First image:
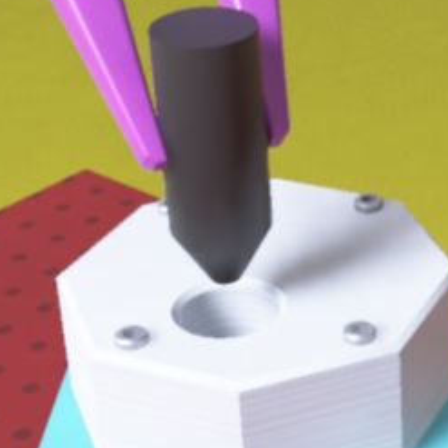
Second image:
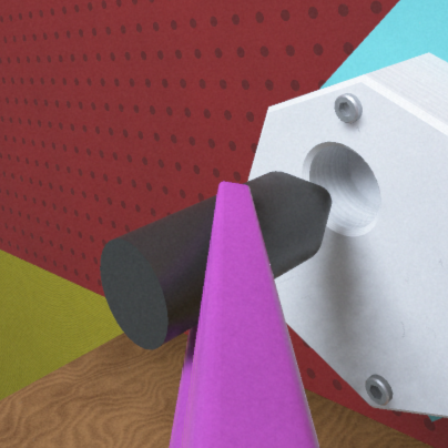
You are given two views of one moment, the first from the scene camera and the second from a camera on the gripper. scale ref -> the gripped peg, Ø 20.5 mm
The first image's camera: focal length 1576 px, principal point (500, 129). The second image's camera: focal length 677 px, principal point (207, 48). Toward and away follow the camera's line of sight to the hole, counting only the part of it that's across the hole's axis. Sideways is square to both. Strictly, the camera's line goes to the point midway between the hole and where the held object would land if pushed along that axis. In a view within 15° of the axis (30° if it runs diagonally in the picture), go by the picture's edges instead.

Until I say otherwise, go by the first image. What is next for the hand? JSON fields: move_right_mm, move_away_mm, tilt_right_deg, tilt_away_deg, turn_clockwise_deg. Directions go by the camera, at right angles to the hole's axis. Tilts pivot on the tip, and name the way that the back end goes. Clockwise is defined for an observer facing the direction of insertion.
{"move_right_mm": 0.0, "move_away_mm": 0.0, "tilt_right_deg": 0, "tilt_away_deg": 0, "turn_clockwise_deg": 0}
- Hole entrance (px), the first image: (229, 306)
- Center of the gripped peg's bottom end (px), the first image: (226, 277)
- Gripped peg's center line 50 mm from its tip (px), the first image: (205, 49)
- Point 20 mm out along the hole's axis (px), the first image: (221, 221)
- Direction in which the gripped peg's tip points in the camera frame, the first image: [0.00, 0.90, 0.44]
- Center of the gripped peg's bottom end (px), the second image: (321, 198)
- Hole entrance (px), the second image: (339, 189)
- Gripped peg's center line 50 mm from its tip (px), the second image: (152, 283)
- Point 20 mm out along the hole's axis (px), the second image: (284, 217)
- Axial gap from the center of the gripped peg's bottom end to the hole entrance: 7 mm
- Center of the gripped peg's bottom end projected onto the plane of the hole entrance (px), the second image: (339, 189)
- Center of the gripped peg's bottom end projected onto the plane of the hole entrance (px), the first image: (228, 306)
